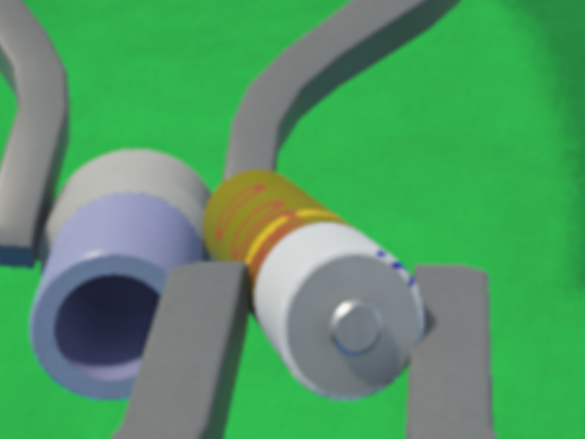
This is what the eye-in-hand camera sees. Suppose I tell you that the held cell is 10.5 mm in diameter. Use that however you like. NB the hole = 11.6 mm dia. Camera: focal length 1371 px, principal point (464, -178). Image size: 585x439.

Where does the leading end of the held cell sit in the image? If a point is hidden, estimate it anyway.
(254, 221)

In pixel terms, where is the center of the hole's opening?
(112, 327)

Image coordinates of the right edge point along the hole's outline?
(170, 331)

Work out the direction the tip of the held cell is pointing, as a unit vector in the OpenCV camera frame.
[-0.30, 0.11, 0.95]

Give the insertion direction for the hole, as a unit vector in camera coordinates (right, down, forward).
[-0.14, -0.16, 0.98]

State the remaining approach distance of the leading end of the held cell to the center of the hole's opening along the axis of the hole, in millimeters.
2.0 mm

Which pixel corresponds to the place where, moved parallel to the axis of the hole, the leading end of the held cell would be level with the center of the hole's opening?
(254, 213)

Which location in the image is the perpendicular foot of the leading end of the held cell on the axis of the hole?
(110, 337)

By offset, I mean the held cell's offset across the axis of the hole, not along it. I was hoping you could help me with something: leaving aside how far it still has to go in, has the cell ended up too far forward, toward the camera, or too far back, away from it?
forward

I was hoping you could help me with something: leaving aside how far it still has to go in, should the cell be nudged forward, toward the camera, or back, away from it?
back

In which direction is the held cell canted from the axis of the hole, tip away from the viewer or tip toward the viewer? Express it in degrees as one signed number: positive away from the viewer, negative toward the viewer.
17

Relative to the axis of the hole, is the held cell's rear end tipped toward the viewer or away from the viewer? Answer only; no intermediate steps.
toward

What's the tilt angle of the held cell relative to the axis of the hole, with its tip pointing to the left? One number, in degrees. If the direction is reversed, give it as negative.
8

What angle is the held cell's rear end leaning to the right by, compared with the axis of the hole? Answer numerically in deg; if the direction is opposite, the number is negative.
8
